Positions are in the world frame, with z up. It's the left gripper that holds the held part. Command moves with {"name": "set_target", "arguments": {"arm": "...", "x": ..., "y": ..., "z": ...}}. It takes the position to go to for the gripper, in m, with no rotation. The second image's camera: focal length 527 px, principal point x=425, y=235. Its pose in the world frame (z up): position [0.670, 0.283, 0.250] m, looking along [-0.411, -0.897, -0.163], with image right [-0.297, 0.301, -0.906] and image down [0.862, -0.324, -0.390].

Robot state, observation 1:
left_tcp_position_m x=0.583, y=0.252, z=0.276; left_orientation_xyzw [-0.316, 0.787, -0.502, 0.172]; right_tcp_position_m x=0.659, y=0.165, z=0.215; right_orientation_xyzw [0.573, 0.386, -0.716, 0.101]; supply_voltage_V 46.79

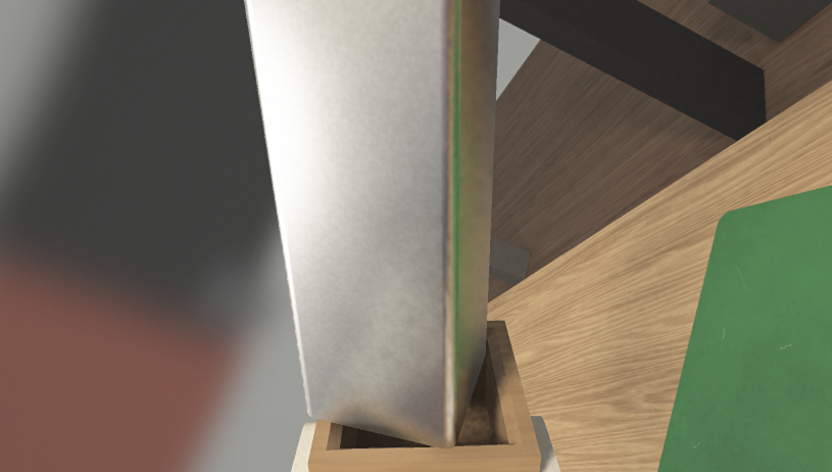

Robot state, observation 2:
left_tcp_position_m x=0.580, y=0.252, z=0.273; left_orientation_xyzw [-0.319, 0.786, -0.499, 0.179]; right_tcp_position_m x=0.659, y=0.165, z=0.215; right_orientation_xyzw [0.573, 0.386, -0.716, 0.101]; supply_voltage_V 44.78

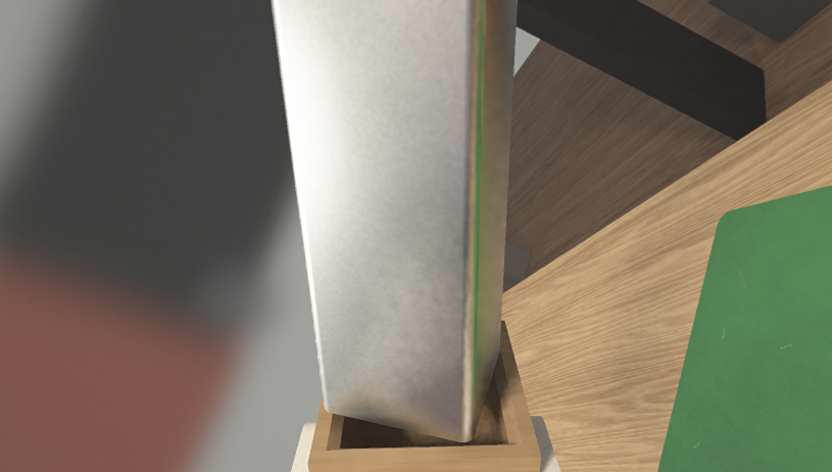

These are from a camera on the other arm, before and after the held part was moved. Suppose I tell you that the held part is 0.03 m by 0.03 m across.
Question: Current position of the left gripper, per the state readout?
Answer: x=0.580, y=0.252, z=0.273
